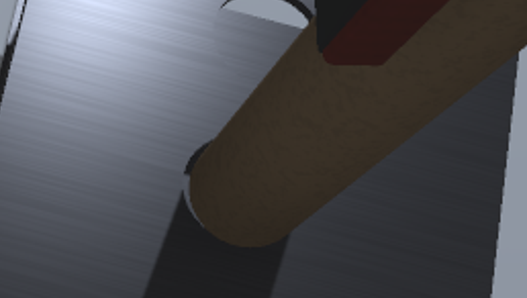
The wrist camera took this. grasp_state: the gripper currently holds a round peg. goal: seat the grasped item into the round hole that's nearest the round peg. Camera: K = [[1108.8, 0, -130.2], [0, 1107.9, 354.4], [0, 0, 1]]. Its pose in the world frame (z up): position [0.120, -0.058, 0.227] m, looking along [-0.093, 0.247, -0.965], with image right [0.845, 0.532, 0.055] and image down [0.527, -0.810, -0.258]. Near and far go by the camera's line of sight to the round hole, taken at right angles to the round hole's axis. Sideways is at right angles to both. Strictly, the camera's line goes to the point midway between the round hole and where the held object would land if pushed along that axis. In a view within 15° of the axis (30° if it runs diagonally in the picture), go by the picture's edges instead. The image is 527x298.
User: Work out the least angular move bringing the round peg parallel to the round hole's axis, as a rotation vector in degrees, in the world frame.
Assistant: [-5, 0, 0]
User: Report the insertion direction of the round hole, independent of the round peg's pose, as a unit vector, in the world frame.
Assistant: [0.00, 0.00, -1.00]
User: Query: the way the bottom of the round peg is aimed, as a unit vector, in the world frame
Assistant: [0.00, 0.09, -1.00]
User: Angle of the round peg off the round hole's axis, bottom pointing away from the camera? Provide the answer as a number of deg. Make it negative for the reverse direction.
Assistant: 5
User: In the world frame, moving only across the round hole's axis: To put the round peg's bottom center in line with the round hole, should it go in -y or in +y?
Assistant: +y
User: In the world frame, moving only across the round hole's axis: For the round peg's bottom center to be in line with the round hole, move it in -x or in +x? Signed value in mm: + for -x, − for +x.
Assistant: 0.8
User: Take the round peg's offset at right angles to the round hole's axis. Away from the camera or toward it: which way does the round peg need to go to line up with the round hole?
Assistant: away
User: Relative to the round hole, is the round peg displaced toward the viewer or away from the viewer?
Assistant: Toward the viewer
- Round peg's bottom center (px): (247, 191)
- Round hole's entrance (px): (240, 188)
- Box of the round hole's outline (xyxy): [183, 135, 297, 242]
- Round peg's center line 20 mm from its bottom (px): (292, 146)
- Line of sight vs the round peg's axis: 27°
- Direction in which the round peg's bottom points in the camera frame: [0.00, 0.19, 0.98]
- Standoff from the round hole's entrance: 3.0 mm
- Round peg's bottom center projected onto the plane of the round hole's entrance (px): (240, 198)
